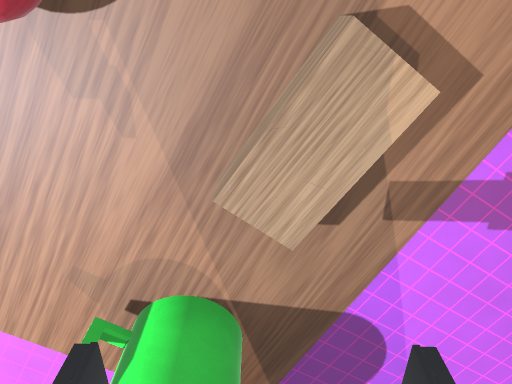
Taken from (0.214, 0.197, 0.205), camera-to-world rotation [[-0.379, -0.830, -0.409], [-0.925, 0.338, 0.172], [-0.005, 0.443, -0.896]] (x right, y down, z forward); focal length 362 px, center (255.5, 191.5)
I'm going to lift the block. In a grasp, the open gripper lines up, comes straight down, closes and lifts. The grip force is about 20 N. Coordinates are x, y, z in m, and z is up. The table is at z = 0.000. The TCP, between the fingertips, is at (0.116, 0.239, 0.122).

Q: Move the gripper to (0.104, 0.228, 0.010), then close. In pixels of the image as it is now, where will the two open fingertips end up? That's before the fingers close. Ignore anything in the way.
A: (197, 216) and (360, 217)

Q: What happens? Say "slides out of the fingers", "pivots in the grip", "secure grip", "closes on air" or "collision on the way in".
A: slides out of the fingers

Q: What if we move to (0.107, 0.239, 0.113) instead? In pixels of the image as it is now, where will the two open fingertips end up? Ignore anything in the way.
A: (126, 360) and (402, 363)
